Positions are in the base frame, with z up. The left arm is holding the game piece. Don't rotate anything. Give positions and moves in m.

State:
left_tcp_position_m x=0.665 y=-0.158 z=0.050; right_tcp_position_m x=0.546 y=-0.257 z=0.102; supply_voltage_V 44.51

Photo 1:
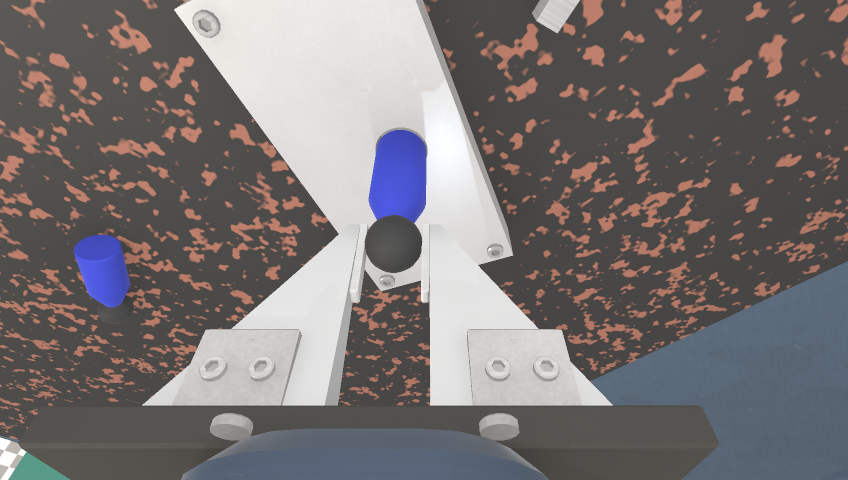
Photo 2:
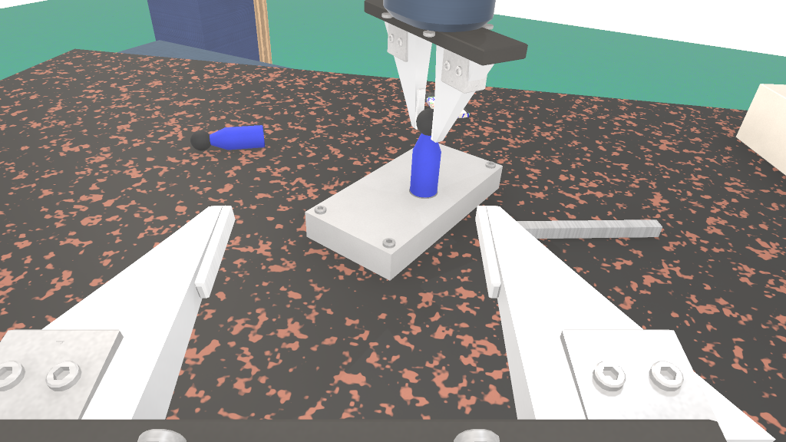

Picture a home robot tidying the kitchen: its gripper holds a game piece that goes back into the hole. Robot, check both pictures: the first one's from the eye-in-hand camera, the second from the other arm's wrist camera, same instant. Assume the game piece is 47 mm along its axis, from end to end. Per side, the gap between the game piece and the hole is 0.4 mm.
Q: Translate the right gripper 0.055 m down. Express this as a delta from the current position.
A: x=0.000 y=0.000 z=-0.055
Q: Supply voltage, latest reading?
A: 44.51 V
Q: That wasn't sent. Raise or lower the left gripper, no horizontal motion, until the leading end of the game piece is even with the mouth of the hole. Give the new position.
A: x=0.665 y=-0.158 z=0.050
